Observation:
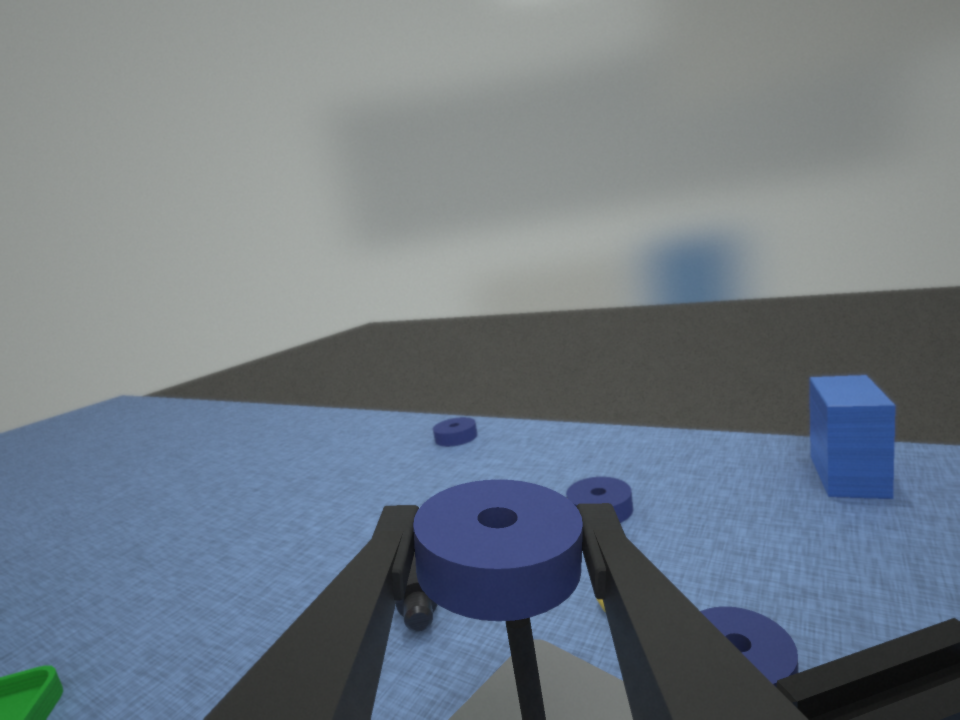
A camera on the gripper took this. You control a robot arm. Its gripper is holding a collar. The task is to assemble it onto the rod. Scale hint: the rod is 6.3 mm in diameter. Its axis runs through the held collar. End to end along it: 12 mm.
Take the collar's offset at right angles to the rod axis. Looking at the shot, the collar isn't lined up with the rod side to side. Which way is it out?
Left

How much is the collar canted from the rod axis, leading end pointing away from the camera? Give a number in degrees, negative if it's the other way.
1

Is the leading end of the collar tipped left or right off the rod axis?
left

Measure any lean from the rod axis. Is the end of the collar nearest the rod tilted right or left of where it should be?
left

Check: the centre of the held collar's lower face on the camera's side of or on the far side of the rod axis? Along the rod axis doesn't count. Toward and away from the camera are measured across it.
camera's side

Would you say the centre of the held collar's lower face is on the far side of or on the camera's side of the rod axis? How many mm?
camera's side, 4 mm
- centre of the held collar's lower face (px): (498, 564)
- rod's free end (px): (517, 619)
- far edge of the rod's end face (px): (516, 610)
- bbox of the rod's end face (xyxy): [505, 610, 530, 628]
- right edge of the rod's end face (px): (529, 617)
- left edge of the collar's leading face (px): (416, 568)
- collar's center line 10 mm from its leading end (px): (497, 526)
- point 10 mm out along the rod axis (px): (511, 585)
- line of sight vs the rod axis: 51 degrees
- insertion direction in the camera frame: [0.16, 0.96, 0.23]
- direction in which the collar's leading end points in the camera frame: [0.02, 0.97, 0.24]

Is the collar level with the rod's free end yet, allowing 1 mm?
no
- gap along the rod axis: 19 mm
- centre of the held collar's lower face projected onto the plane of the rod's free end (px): (510, 633)
